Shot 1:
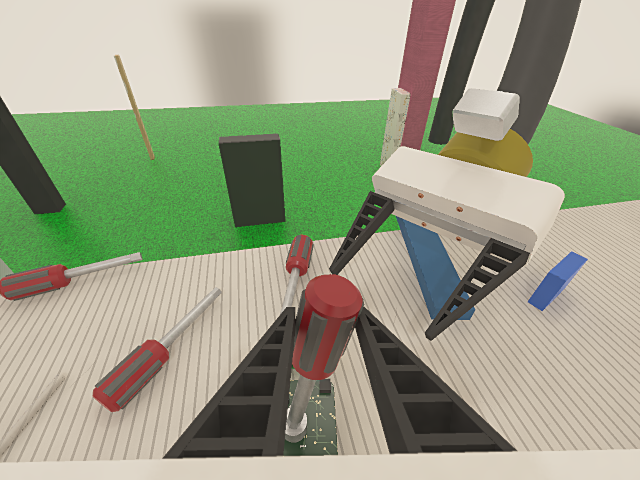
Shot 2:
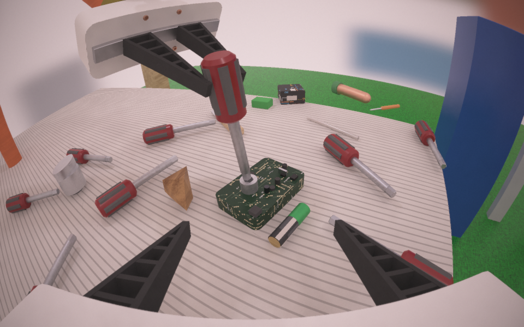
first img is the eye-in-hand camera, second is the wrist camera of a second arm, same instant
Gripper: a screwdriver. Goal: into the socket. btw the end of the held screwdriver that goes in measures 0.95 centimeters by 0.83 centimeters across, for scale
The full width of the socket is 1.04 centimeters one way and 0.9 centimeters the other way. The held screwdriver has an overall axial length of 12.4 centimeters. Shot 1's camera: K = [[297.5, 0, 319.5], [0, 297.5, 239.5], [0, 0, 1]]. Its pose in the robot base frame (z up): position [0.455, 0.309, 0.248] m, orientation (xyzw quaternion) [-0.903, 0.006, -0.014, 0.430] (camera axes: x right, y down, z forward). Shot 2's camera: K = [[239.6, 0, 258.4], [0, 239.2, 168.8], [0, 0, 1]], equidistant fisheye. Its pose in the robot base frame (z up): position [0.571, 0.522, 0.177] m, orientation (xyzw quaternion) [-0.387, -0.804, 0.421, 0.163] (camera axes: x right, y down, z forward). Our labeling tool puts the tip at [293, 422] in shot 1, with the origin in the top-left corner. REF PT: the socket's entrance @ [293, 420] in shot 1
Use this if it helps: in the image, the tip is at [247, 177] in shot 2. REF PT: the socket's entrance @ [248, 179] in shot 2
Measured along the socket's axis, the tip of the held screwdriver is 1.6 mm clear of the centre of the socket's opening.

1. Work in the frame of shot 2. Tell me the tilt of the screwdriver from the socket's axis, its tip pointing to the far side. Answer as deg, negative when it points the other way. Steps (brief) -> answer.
If it were straight, the screwdriver would be seen about 52° from end-on
It's seen about 43° from end-on
Its rear end leans 52 - 43 = 9° to the near side, so its tip points to the far side
Final answer: 9

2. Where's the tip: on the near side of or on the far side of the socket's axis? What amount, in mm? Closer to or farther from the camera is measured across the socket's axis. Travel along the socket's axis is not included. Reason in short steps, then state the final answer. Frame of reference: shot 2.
Shot 2: tip at [247, 177], socket at [248, 179]
Shot 1: tip at [293, 422], socket at [293, 420]
Let g be the gap along the axis, d the offset away from shot 2's camera, and s the offset to the right in shot 2
s ≈ -1.2 mm
In shot 2 it looks 2.0 mm out along the axis: 0.78 g + 0.62 d = 2.0
In shot 1 it looks -1.1 mm out along the axis: 0.34 g - 0.58 d + 0.74 s = -1.1
Solving: g = 1.6 mm, d = 1.3 mm
Final answer: far side, 1.3 mm
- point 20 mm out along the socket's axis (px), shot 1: [292, 408]
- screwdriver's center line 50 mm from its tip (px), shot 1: [306, 382]
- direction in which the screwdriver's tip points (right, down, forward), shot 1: [-0.19, 0.80, 0.57]
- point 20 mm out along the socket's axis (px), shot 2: [246, 162]
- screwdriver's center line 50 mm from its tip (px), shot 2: [237, 138]
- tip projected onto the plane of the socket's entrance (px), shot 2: [247, 178]
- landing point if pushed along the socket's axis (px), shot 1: [293, 423]
